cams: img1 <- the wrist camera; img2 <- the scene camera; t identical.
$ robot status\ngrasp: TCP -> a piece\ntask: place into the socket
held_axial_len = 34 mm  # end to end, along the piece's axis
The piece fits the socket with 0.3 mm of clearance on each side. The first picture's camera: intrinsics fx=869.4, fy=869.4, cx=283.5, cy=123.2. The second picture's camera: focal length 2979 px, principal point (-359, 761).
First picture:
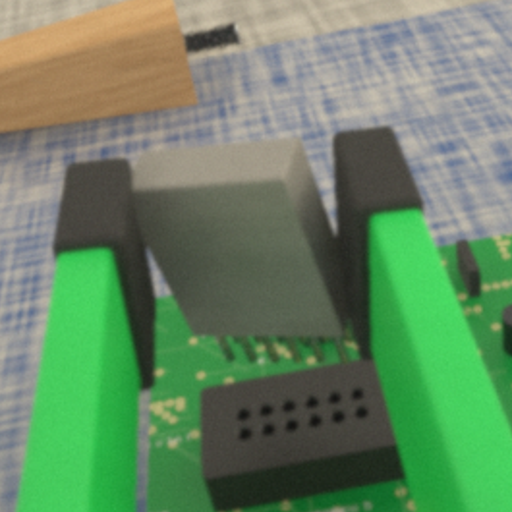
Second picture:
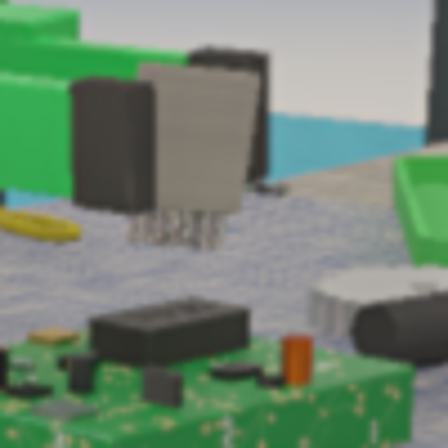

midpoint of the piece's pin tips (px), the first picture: (289, 349)
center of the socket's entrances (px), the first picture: (301, 413)
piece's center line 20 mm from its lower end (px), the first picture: (245, 248)
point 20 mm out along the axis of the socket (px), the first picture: (281, 317)
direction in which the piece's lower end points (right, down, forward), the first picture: [0.29, 0.80, 0.53]
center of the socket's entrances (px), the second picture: (170, 312)
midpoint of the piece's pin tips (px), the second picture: (174, 247)
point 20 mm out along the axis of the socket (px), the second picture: (174, 210)
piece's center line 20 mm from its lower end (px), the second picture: (189, 143)
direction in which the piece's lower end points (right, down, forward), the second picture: [-0.10, 0.96, 0.24]
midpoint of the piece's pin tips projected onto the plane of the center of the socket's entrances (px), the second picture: (172, 313)
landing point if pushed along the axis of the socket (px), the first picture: (302, 409)
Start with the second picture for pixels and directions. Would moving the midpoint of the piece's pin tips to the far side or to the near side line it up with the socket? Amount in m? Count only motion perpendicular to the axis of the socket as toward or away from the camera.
0.0005 m to the far side
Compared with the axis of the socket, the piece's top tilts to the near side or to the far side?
far side
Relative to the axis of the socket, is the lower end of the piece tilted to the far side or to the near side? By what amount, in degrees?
7° to the near side
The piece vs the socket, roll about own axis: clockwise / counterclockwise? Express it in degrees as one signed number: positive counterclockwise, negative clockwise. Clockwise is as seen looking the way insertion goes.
-21
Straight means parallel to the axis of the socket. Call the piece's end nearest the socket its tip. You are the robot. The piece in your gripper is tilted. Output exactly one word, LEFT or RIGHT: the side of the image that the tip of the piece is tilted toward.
LEFT
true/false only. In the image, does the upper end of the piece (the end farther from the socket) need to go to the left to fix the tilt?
true
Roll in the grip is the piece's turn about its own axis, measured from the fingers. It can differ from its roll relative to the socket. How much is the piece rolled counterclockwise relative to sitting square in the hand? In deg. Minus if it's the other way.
-22
